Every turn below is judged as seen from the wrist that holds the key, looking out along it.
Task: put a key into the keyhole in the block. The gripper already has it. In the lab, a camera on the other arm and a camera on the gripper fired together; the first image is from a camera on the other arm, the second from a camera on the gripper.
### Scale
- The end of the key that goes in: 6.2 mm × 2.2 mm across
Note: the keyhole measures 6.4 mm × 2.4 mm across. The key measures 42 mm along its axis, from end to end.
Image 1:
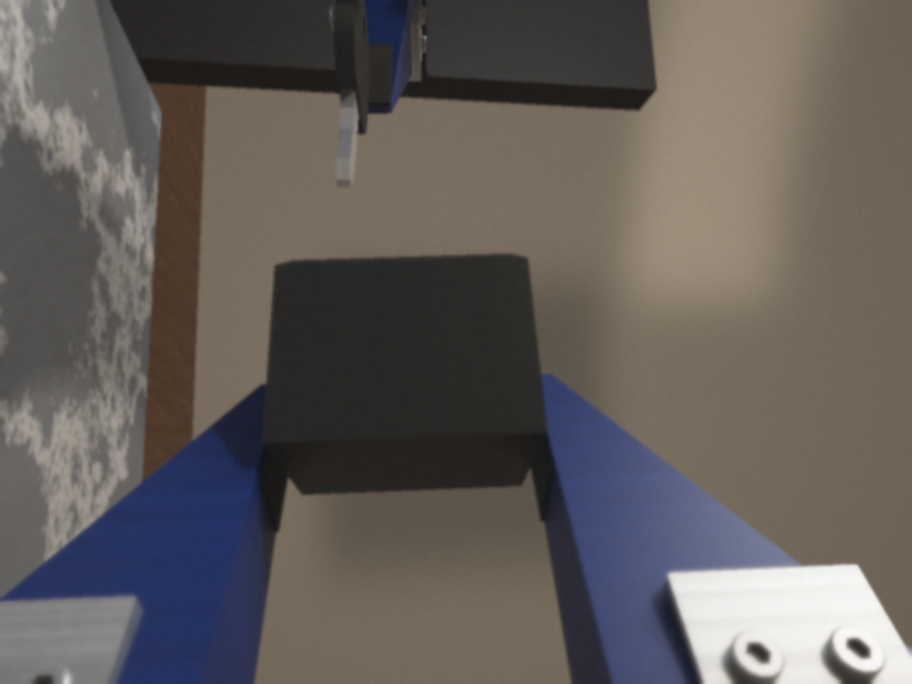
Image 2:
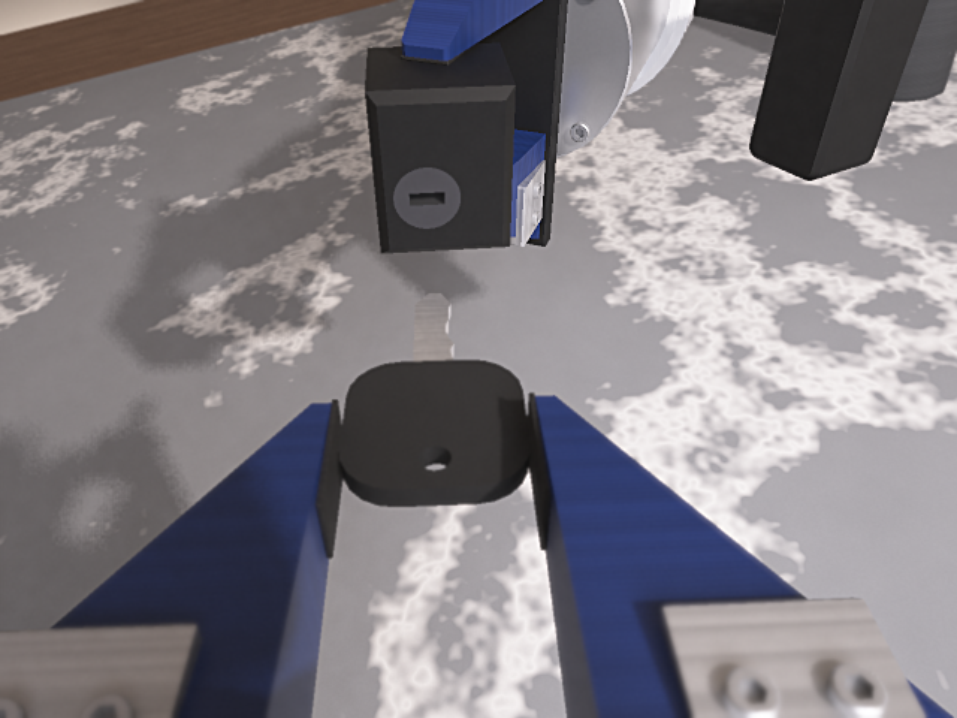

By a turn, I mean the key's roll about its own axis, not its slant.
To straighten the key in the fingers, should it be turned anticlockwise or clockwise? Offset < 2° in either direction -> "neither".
neither
